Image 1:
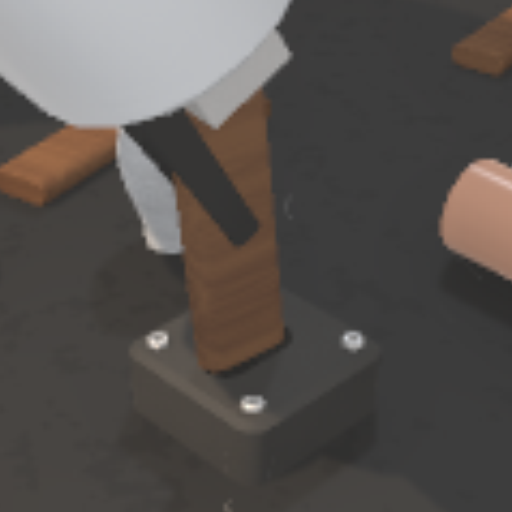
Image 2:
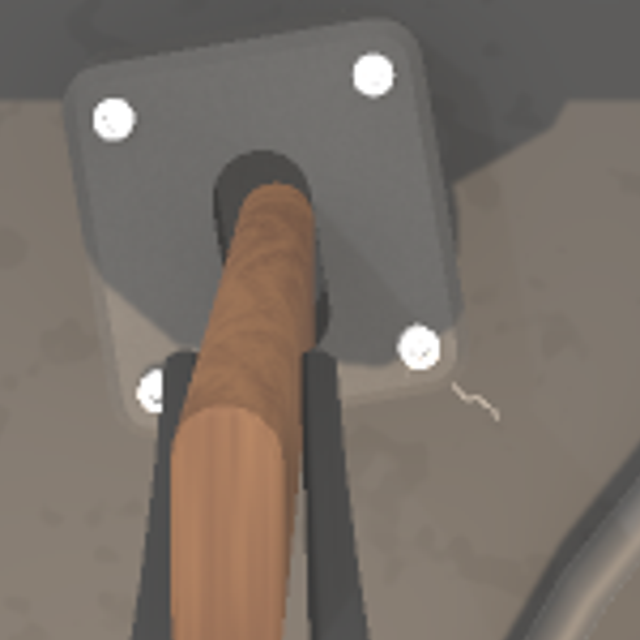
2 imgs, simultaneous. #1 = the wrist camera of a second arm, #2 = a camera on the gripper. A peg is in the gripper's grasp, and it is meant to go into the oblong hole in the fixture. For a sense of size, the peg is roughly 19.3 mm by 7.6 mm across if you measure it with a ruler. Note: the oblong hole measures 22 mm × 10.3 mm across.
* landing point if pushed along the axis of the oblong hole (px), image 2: (277, 272)
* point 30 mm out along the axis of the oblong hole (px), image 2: (275, 345)
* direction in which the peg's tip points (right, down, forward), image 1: [0.08, 0.80, 0.59]
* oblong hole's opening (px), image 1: (246, 348)
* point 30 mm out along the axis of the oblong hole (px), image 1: (247, 220)
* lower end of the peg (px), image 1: (241, 350)
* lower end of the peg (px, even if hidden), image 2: (277, 274)
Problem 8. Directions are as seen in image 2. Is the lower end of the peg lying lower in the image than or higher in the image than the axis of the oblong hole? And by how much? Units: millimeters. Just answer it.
lower, 1.7 mm
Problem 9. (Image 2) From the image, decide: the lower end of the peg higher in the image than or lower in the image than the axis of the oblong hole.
lower
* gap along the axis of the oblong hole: 0.8 mm
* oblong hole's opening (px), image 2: (271, 256)
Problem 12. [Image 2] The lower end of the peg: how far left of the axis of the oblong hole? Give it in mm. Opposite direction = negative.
-0.6
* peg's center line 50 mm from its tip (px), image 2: (236, 497)
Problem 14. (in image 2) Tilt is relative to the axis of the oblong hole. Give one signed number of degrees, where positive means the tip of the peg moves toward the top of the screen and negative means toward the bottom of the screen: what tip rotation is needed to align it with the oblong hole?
-3.3
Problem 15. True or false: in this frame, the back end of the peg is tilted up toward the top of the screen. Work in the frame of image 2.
False
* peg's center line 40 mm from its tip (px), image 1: (221, 171)
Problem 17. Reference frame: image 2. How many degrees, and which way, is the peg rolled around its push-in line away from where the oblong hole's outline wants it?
9.6° clockwise.
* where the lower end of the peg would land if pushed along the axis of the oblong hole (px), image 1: (241, 353)
